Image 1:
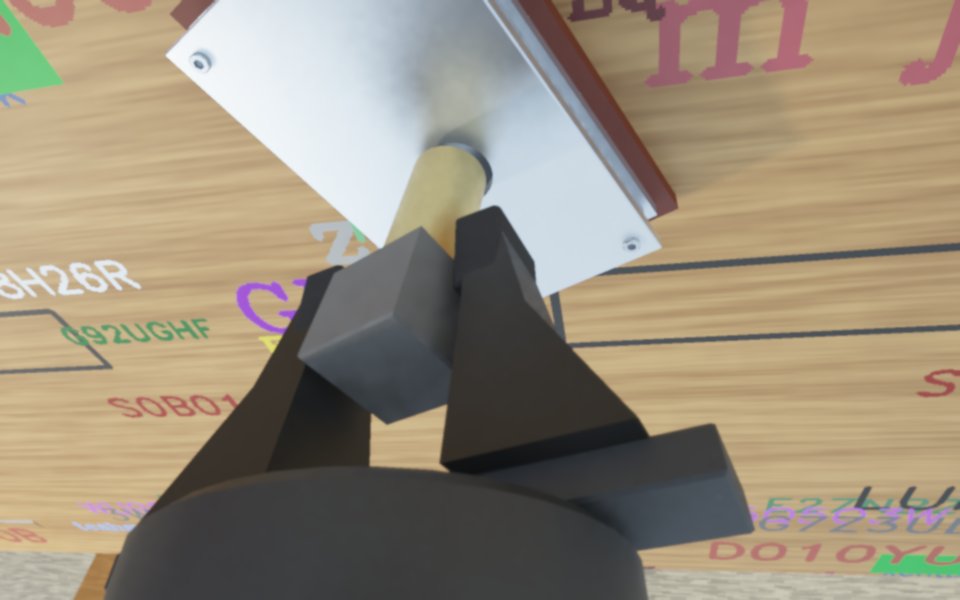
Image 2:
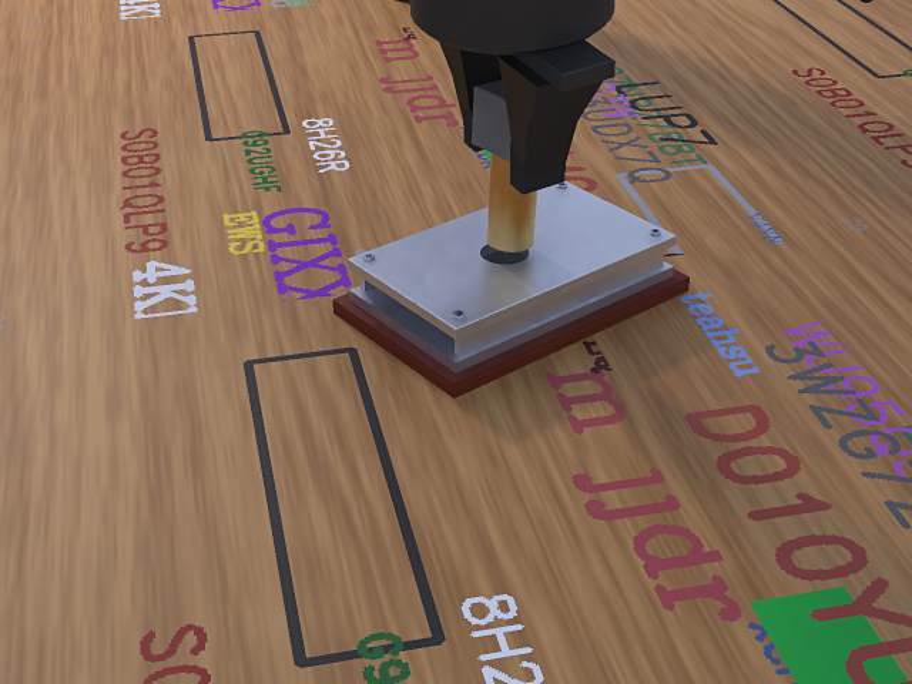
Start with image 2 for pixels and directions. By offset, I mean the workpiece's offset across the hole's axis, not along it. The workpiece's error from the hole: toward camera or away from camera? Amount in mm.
Away from camera, 0.9 mm.

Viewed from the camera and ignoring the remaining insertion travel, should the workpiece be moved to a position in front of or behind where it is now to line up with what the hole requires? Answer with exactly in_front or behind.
in_front

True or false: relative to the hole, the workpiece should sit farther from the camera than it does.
False

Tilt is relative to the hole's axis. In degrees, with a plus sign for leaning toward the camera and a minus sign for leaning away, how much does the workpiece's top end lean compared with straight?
-2°

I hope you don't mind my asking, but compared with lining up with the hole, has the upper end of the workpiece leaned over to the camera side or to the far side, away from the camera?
Far side

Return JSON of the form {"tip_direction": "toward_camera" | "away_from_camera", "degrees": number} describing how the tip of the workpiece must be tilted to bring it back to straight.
{"tip_direction": "away_from_camera", "degrees": 2}

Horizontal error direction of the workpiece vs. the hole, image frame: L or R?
R

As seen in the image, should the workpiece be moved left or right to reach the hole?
Left

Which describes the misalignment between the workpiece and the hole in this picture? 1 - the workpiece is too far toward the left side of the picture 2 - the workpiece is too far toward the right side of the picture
2

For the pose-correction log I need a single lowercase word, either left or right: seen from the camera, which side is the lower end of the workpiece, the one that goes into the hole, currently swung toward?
left
